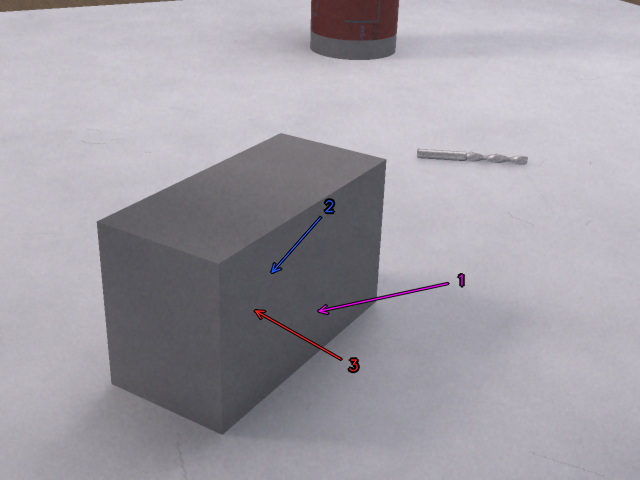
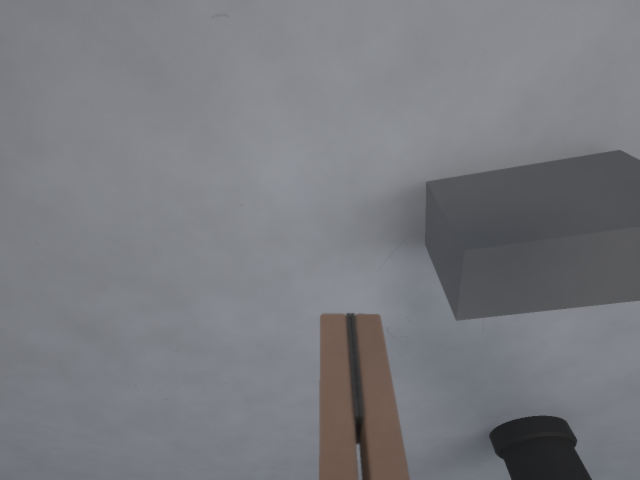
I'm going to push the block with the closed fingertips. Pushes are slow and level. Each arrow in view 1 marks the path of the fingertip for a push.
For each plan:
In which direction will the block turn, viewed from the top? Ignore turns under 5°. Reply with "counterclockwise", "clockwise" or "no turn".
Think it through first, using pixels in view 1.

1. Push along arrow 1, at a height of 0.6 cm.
Center of mass: (255, 266)
Path: (447, 283) to (319, 311)
Looking along the push, its line passes 0.1 cm right of the center of mass.
The fingertip meets that side 57° from head-on, so it slides along it, and the force ends up right of the center of mass.
That turns it counterclockwise.
Answer: counterclockwise
